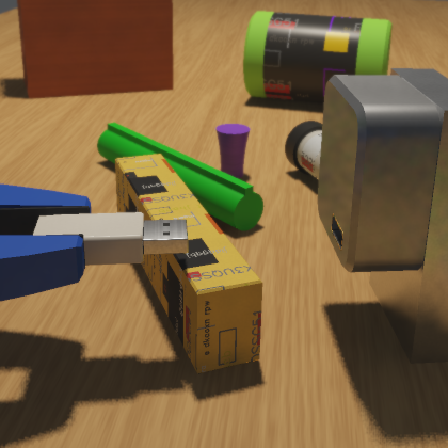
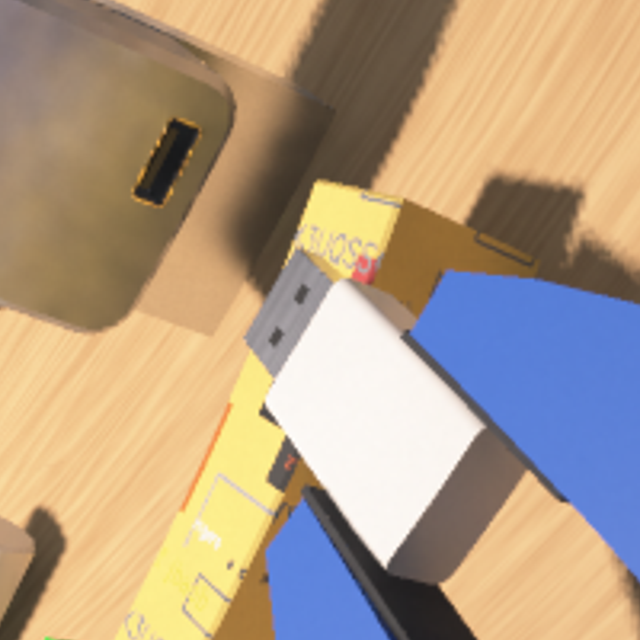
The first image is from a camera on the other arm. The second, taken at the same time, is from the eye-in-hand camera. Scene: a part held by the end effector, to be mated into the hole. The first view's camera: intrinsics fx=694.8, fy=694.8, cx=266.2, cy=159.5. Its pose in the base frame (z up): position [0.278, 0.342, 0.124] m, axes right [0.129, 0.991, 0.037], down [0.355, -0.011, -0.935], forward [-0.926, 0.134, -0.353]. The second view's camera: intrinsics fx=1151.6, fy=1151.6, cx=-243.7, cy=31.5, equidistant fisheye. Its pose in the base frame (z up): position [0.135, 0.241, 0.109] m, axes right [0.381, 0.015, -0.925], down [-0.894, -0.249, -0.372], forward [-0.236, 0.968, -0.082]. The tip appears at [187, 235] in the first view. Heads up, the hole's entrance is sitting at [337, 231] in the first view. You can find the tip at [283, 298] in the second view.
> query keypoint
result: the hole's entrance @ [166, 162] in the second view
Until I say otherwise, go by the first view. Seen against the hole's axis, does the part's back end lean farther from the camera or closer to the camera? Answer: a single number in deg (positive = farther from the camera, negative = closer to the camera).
-1
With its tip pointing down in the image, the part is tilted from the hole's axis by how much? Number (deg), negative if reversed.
0
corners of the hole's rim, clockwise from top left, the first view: [332, 214], [342, 233], [341, 250], [331, 229]
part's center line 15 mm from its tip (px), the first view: [132, 237]
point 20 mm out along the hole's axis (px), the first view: [267, 233]
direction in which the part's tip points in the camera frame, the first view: [0.99, -0.02, 0.15]
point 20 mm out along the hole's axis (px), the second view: [215, 218]
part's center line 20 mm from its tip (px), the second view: [363, 389]
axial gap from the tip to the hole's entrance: 42.4 mm
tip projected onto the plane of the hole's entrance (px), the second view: [166, 162]
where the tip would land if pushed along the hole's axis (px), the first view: [337, 231]
